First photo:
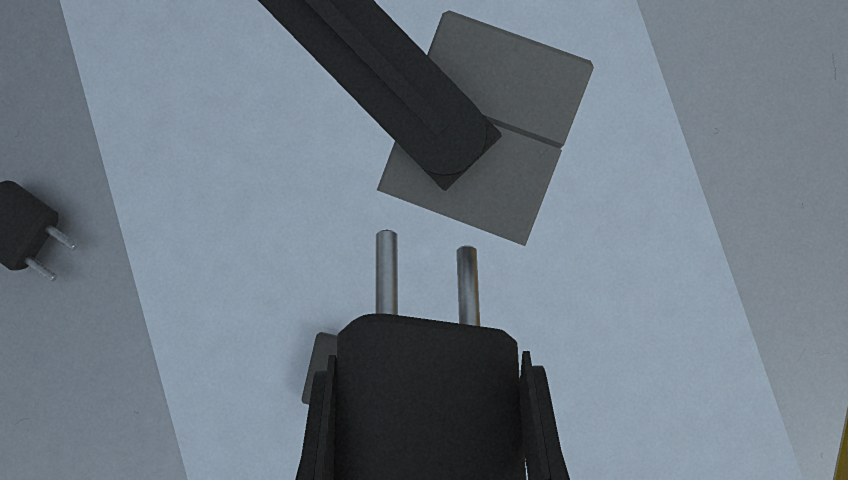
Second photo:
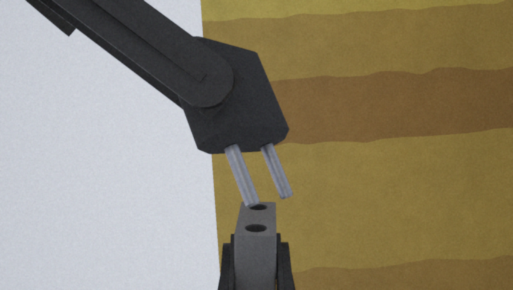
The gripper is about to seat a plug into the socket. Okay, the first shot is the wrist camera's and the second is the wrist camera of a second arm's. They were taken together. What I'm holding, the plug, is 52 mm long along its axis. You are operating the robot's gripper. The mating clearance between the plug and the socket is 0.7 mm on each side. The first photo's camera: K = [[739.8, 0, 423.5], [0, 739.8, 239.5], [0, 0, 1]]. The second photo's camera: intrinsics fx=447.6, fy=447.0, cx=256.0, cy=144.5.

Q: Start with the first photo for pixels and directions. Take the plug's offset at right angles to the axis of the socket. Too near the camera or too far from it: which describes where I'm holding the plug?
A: Too far from it.

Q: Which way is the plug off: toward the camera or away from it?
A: Away from the camera, 4.6 mm.

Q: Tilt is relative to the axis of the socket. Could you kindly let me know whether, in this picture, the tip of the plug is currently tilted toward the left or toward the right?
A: The tip is tilted toward the left.

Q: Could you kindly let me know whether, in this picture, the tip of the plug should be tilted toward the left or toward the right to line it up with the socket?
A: The tip should be tilted toward the right.

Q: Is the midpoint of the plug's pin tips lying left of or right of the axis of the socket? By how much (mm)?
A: Left, 2.9 mm

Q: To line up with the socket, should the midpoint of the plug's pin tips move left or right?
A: Right

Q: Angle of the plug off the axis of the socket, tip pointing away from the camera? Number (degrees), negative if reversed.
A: +25

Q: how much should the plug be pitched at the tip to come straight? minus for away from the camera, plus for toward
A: +25°

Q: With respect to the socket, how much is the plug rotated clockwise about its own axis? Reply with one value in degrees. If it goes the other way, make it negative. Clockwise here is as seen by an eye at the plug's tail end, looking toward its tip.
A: +30

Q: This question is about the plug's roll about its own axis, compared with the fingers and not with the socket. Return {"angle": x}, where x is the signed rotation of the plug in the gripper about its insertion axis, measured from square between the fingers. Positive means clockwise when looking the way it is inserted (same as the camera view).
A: {"angle": 30}

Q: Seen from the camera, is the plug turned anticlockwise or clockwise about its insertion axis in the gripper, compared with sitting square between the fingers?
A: Clockwise
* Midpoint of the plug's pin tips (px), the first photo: (427, 240)
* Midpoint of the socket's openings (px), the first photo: (451, 218)
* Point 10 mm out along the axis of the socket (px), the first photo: (433, 265)
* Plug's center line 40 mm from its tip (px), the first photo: (432, 440)
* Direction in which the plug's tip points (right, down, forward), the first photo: [-0.02, -0.93, 0.37]
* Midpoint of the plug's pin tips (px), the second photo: (271, 201)
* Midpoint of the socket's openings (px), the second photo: (257, 216)
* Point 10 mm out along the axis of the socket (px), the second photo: (257, 185)
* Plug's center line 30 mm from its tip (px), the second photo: (236, 112)
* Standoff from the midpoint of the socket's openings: 6.1 mm
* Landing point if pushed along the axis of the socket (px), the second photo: (271, 220)
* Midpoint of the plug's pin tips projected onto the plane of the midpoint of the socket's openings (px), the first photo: (438, 213)
